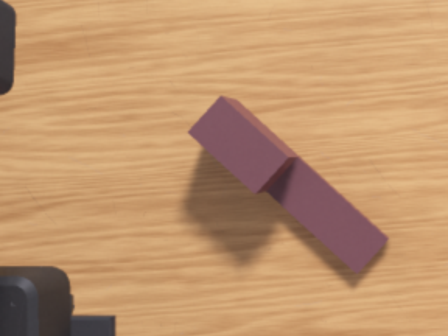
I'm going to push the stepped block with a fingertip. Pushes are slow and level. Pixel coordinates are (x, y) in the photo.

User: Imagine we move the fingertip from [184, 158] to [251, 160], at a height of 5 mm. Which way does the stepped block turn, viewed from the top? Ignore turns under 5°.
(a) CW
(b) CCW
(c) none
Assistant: a
